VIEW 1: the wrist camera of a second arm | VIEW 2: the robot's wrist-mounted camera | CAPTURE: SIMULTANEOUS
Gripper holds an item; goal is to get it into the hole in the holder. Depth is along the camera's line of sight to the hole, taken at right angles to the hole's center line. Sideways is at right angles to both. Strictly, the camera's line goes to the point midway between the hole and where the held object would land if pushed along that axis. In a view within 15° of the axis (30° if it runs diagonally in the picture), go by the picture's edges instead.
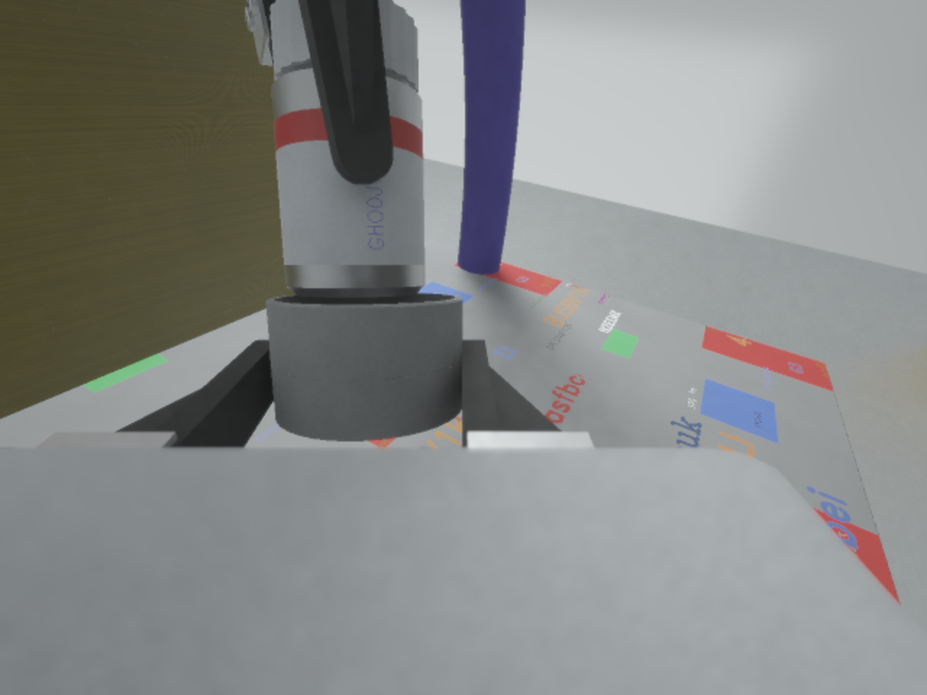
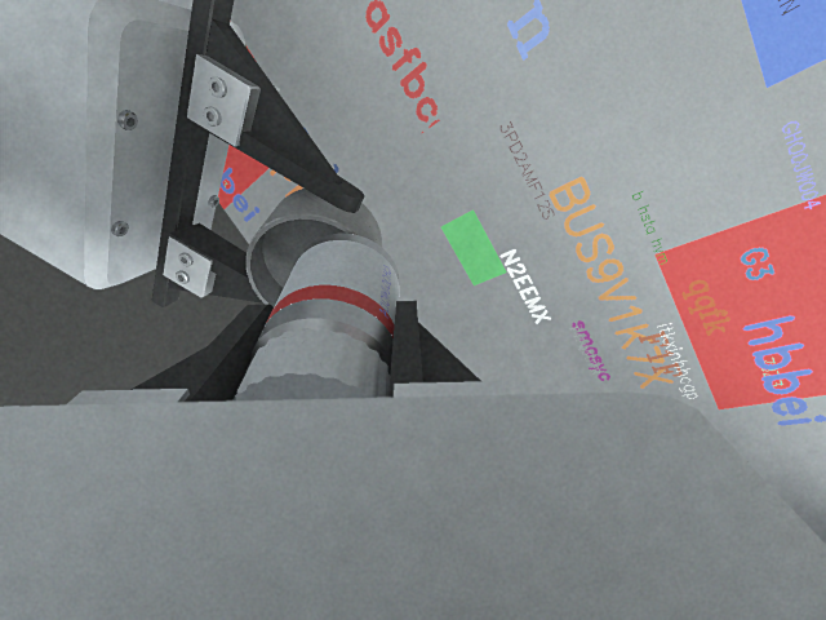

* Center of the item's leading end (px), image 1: [358, 293]
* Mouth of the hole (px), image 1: [368, 297]
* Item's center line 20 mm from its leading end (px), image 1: [354, 204]
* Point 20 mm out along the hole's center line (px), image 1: [364, 198]
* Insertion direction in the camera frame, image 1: [0.00, 0.98, 0.18]
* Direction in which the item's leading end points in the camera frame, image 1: [0.00, 0.98, 0.18]
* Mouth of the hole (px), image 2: [312, 276]
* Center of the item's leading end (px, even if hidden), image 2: [348, 278]
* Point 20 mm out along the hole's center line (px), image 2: [297, 315]
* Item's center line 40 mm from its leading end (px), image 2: [325, 370]
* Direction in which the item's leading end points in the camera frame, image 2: [-0.01, -0.58, 0.81]
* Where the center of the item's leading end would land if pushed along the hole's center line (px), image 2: [348, 277]
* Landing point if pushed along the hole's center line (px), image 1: [358, 294]

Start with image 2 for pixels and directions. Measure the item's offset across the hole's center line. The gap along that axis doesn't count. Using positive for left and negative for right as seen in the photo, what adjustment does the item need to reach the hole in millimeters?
+10.3 mm

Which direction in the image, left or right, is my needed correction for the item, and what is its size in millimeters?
Left, 10.3 mm

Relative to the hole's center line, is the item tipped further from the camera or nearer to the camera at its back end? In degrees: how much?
0°

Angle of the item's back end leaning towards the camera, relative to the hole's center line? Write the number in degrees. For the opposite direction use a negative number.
0

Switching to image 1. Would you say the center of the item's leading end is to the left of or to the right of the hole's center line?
Left

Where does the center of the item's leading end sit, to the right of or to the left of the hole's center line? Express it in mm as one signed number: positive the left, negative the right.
2.2
